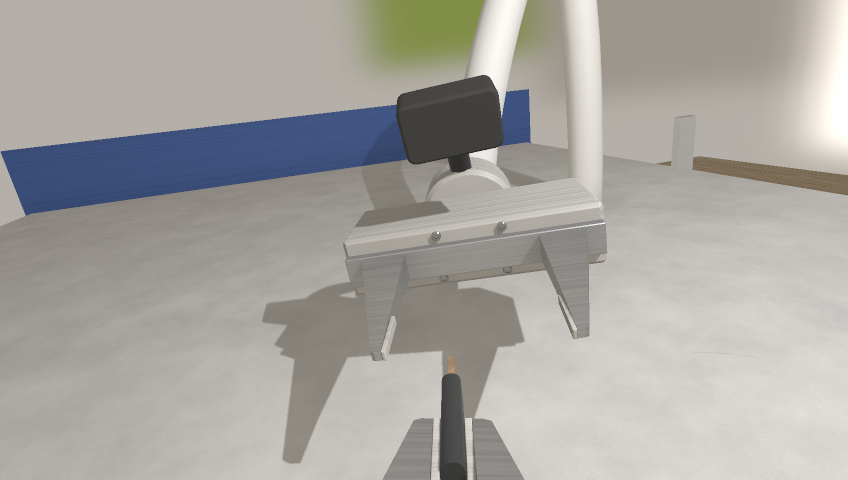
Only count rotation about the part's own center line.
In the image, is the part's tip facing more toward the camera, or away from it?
away
